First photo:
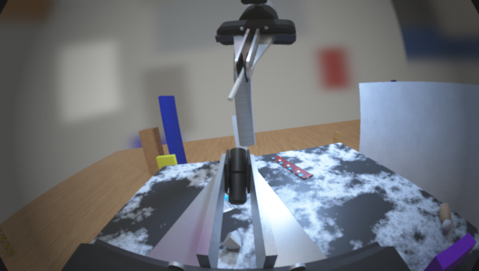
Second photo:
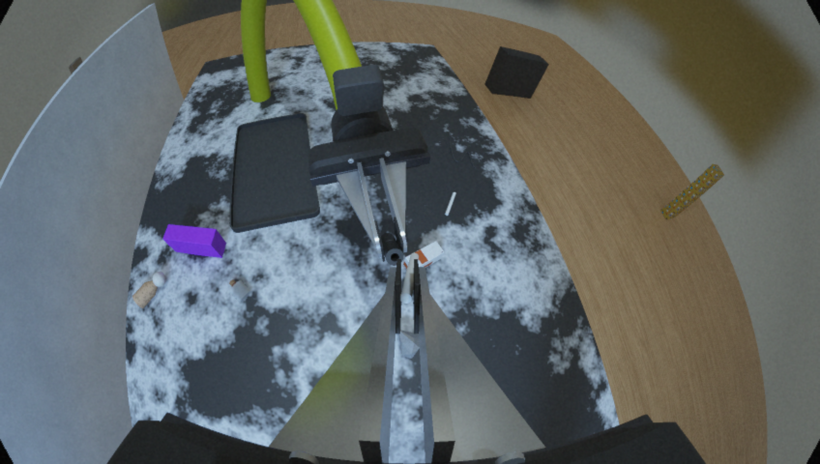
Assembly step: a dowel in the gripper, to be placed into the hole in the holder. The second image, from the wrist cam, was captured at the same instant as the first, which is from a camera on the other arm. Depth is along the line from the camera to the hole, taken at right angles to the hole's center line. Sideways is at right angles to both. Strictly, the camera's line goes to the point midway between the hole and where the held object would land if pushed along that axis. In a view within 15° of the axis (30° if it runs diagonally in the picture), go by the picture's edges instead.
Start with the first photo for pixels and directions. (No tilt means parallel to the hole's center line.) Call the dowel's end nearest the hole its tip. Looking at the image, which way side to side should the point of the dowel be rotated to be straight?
Right
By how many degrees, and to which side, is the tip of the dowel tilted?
17° to the left
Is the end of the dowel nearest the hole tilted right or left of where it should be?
left
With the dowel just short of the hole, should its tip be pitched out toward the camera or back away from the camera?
Out toward the camera
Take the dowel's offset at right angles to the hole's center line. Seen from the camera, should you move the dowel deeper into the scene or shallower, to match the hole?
Deeper
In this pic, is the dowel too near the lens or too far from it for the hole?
Too near
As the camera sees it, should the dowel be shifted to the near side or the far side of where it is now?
the far side
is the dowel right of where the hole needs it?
no
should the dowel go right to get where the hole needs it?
yes
